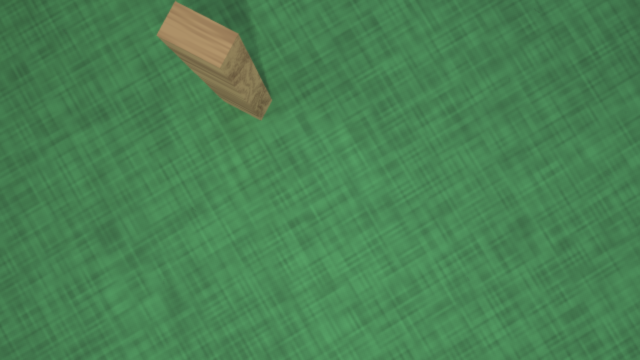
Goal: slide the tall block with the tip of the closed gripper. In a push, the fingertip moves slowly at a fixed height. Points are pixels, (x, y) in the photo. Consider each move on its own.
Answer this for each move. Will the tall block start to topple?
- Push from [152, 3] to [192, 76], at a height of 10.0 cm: Yes.
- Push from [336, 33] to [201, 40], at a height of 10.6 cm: Yes.
